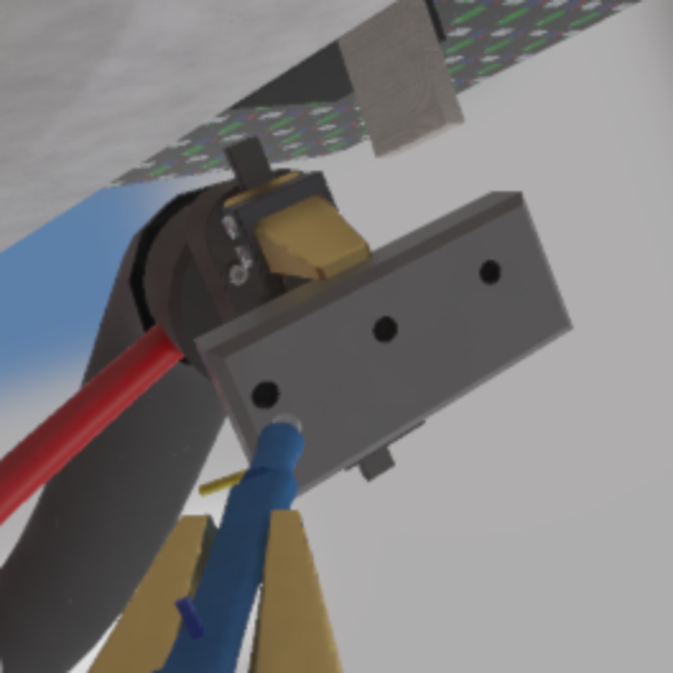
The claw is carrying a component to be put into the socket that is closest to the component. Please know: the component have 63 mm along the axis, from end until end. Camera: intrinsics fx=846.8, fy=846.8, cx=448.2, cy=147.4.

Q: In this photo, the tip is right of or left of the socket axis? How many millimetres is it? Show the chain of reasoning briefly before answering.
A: Tip at (286, 426), socket at (265, 395)
Gap along the axis ≈ 26.2 mm
Pushed straight in, it lands at (250, 391)
Its miss has a component of 15.8 px left
Scale that way ≈ 5.37 px/mm
Offset = 15.8 / 5.37 = 2.9 mm
=> 2.9 mm left
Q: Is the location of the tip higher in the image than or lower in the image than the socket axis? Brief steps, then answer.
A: Tip at (286, 426), socket at (265, 395)
Gap along the axis ≈ 26.2 mm
Pushed straight in, it lands at (250, 391)
Its miss has a component of 5.3 px up in the image
Scale that way ≈ 5.42 px/mm
Offset = 5.3 / 5.42 = 1.0 mm
=> higher
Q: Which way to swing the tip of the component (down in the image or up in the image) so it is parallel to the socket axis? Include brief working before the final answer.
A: Tip at (286, 426)
30 mm back along its center line: (243, 547)
If it were straight, that would be at (348, 485)
The difference has a component of 55.0 px down in the image
At about 8.18 px/mm, that's 55.0 / 8.18 = 6.7 mm
Its rear end leans asin(6.7 / 30) = 13° that way, so its tip points up in the image
=> down
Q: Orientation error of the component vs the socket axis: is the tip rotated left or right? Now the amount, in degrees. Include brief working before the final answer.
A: Tip at (286, 426)
30 mm back along its center line: (243, 547)
If it were straight, that would be at (348, 485)
The difference has a component of 98.9 px left
At about 7.95 px/mm, that's 98.9 / 7.95 = 12.4 mm
Its rear end leans asin(12.4 / 30) = 24° that way, so its tip points right
=> 24 deg right
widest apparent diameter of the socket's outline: 31 px
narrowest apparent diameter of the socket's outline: 27 px
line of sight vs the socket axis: 19 deg
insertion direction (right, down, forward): [-0.43, 0.05, 0.90]
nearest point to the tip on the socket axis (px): (304, 430)
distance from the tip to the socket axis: 3.1 mm
